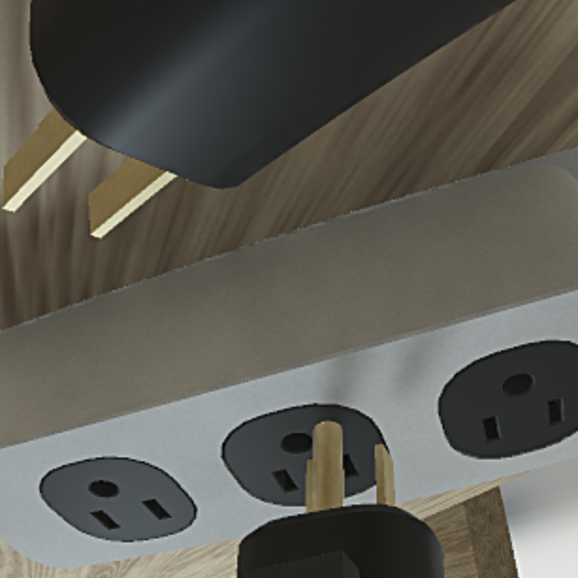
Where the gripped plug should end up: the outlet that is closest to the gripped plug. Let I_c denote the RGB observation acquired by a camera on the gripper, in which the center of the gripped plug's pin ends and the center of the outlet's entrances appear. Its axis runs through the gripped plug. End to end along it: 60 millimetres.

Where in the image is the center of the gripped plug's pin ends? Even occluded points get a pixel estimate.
(340, 444)

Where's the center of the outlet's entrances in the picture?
(307, 460)

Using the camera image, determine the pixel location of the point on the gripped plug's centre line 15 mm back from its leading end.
(341, 522)

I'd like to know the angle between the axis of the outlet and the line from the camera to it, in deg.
55.4°

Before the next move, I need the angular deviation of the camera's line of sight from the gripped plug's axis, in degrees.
57.5°

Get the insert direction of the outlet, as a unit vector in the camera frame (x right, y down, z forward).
[0.00, -0.74, 0.67]

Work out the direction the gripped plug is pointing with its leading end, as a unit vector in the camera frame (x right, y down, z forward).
[0.06, -0.78, 0.62]

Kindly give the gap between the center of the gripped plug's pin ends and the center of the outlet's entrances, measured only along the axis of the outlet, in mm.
5 mm

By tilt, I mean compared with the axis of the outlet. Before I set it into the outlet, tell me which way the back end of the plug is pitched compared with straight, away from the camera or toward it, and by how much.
Away from the camera by 3.1°

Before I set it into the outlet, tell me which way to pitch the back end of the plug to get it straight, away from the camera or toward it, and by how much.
Toward the camera by 3.1°

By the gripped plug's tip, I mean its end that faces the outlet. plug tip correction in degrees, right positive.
-4.3

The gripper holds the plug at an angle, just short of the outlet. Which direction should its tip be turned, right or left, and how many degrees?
Left, 4.3 degrees

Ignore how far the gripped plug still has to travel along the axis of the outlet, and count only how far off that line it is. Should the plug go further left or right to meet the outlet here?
left

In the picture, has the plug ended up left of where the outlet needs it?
No

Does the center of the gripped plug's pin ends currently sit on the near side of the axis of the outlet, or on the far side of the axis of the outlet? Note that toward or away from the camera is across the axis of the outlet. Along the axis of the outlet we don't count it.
Near side
